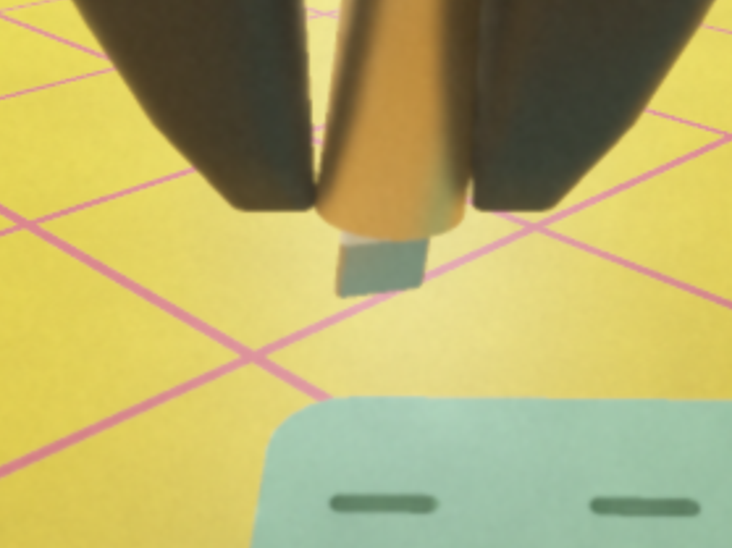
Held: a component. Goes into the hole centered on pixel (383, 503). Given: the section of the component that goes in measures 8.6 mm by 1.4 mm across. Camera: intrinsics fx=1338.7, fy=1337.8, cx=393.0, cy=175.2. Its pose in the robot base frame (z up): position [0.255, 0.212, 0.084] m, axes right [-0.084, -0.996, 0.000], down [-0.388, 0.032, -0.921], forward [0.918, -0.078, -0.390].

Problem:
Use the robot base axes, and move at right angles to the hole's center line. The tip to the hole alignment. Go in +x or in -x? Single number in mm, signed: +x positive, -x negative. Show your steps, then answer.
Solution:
Move right ≈ 0.3 mm, along [-0.07, -1.00, 0.00]
Move away from the camera ≈ -10.0 mm, along [0.99, -0.07, 0.07]
x: 0.3 × -0.07 + -10.0 × 0.99 = -9.9 mm
Answer: -9.9

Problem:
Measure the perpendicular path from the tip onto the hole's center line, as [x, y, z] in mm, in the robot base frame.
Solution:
[-10.0, 0.4, -0.7]

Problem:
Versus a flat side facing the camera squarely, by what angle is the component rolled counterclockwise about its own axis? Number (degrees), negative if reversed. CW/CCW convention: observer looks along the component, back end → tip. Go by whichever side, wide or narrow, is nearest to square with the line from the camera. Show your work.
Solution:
Across its tip, its midline runs from (336, 295) to (419, 284)
Square to the camera, that would run from (333, 283) to (423, 296)
So it's rolled about 28° counterclockwise
Answer: +28

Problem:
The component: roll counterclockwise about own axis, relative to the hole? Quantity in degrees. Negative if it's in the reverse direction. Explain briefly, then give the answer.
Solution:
Across its tip, its midline runs from (336, 295) to (419, 284)
Matched to the hole, that would run from (333, 284) to (423, 295)
So it's rolled about 25° counterclockwise
Answer: +25

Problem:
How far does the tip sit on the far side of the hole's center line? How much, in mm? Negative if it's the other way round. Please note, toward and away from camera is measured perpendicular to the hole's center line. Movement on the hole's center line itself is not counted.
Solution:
+10.0

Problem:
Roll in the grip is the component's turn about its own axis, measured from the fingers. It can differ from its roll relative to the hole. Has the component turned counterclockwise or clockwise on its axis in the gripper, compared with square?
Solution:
Counterclockwise

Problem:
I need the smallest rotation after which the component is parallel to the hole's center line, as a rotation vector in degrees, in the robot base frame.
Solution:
[-7, 0, -1]

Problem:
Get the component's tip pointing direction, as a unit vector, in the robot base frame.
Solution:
[0.08, 0.12, -0.99]

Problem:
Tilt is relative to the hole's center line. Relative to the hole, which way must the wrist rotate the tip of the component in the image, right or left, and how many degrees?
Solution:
Right, 7 degrees

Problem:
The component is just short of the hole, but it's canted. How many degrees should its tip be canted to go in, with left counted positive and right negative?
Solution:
-7°

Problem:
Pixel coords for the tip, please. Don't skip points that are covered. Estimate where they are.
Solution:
(378, 289)

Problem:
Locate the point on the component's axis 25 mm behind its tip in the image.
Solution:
(415, 27)

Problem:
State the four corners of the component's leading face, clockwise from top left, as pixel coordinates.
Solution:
(334, 291), (416, 280), (422, 288), (339, 299)

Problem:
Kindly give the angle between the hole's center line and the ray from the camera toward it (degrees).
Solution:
49°

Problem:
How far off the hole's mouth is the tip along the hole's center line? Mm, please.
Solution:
15.8 mm

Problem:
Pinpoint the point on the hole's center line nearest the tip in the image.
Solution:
(383, 354)
